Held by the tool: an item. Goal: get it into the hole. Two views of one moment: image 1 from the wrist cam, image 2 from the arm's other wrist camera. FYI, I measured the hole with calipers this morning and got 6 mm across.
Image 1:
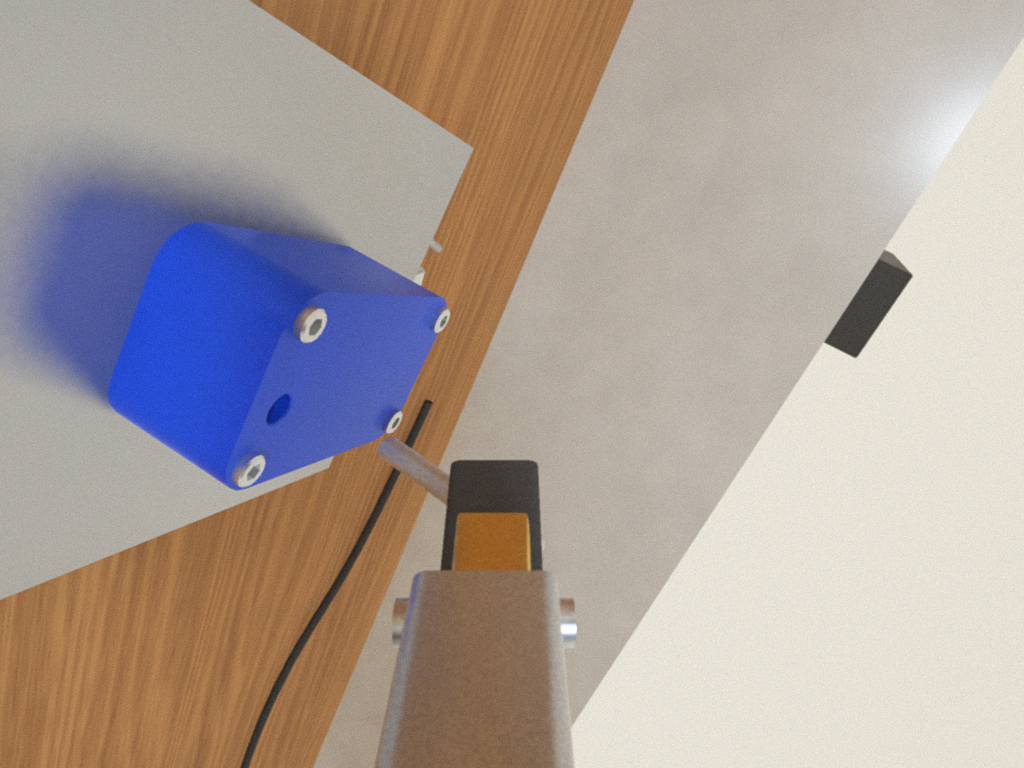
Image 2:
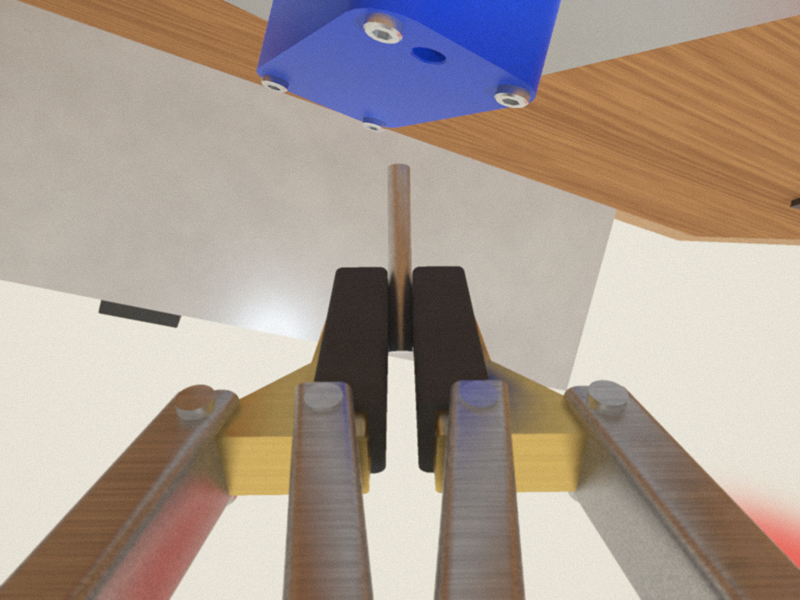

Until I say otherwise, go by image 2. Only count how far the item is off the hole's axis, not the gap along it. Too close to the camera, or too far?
Too far.
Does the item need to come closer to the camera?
Yes.
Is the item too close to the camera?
No.
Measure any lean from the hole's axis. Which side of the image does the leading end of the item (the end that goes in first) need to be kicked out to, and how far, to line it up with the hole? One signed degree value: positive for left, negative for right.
-14°
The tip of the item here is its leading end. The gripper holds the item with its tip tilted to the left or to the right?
The tip is tilted to the left.
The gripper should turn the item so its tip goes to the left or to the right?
So the tip goes to the right.
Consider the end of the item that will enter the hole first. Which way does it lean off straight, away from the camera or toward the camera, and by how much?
Away from the camera, 15°
